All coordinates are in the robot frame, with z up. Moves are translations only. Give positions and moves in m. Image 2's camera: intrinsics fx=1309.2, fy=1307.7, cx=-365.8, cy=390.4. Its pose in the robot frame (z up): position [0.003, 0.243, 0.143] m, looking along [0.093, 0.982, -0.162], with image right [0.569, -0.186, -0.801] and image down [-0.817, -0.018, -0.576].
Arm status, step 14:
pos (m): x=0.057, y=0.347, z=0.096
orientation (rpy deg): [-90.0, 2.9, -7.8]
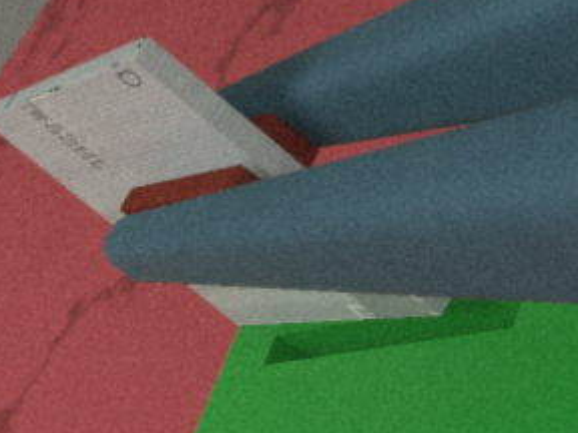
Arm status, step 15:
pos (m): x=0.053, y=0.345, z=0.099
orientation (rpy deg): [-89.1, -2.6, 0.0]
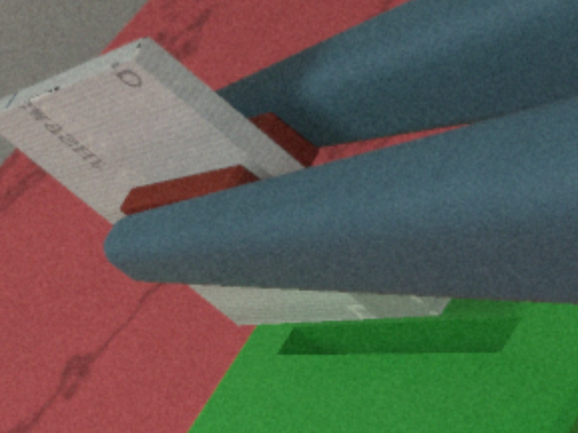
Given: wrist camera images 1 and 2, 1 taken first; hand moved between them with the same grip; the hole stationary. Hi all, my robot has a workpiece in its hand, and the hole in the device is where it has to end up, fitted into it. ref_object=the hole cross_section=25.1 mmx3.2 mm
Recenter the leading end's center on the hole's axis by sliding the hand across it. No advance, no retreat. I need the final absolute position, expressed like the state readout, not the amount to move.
x=0.053, y=0.343, z=0.099
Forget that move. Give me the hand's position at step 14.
x=0.057, y=0.347, z=0.096
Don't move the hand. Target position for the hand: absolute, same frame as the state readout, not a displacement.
x=0.053, y=0.345, z=0.099
